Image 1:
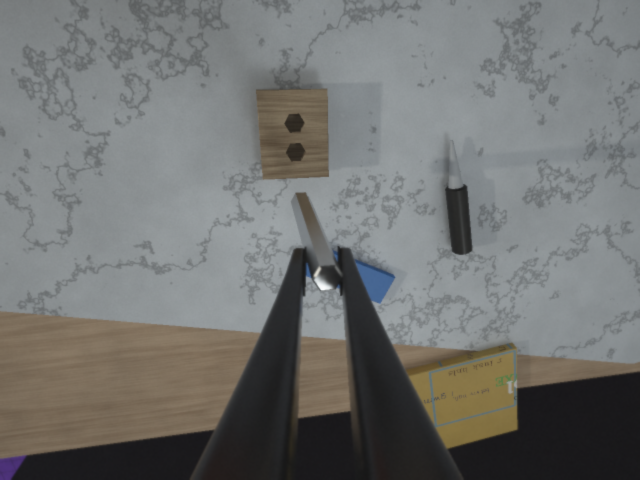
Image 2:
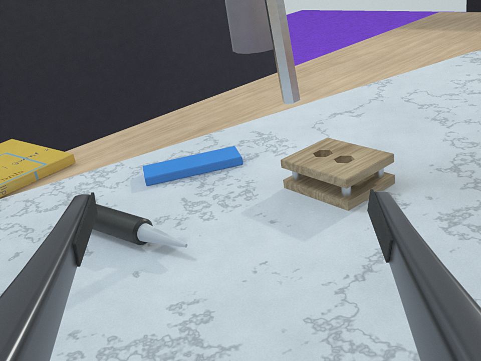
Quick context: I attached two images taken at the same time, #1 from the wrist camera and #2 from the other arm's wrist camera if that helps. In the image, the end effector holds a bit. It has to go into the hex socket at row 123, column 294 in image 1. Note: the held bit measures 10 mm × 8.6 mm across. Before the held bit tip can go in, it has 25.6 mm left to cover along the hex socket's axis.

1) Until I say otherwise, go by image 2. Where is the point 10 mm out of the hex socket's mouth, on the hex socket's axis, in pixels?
(342,140)
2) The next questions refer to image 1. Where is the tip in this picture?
(300,200)
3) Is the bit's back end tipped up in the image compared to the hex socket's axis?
no
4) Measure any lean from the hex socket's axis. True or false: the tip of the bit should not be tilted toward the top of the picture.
True
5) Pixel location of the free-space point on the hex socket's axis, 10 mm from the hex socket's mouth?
(295,124)
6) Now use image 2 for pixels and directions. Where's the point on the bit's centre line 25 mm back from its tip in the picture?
(283,55)
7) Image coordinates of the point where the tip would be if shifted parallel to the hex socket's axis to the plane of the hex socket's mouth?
(296,146)
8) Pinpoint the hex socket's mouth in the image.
(344,159)
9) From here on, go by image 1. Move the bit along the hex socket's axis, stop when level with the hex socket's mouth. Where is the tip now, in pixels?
(297,188)
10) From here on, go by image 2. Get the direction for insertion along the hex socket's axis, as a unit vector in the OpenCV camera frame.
[0.15, 0.90, 0.41]
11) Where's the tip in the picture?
(291,101)
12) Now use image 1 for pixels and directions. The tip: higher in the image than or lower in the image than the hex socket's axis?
lower
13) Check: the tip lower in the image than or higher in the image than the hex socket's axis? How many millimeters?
34.5 mm lower
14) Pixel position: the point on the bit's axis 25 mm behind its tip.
(306,218)
